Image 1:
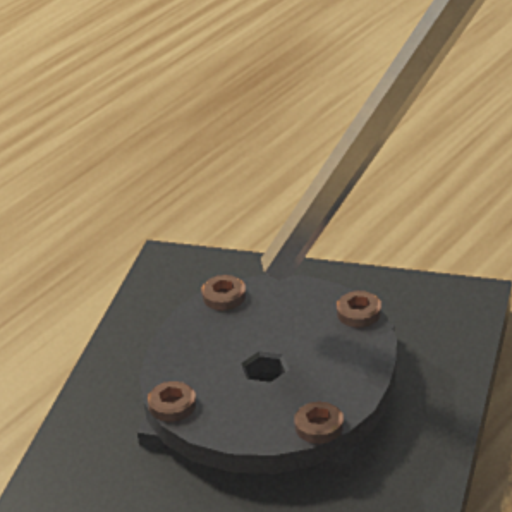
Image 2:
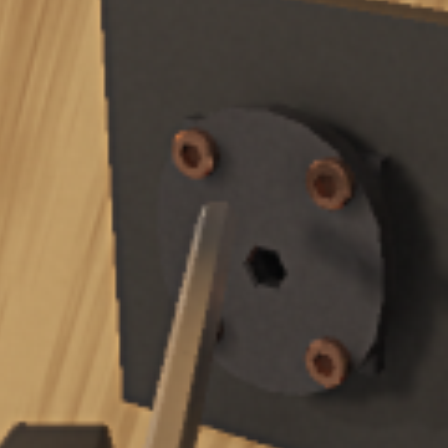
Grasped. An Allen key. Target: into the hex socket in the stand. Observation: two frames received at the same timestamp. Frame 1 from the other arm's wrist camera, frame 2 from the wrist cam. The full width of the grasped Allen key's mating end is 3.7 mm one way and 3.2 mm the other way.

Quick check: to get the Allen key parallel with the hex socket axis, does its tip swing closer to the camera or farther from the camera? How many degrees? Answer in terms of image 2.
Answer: 25° closer
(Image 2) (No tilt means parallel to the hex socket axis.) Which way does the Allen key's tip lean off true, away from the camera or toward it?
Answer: Away
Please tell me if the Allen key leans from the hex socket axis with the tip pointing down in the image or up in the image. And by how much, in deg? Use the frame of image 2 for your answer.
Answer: 18° up
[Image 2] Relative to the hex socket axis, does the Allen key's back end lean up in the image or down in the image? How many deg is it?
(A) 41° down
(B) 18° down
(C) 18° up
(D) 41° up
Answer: B
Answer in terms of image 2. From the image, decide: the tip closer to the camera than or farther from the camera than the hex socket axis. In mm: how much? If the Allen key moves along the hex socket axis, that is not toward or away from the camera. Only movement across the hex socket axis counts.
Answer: 4.0 mm closer
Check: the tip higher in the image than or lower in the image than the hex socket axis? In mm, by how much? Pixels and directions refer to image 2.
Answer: 6.5 mm higher
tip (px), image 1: [275, 268]
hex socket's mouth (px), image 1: [264, 366]
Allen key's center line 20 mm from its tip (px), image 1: [367, 134]
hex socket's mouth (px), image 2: [265, 269]
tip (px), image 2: [218, 217]
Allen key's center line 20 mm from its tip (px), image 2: [199, 307]
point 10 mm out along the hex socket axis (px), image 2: [207, 304]
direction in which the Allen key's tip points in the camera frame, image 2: [0.02, -0.51, 0.86]
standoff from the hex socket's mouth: 7.1 mm
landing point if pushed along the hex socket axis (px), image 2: [260, 194]
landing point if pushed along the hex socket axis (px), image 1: [278, 321]
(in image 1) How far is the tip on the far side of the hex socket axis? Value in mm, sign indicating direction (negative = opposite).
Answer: +7.4
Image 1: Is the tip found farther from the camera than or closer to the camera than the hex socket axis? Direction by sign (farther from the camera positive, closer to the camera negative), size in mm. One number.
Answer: +7.4
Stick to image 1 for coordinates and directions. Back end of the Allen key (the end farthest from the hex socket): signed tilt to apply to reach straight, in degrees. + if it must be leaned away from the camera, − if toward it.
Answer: 11°
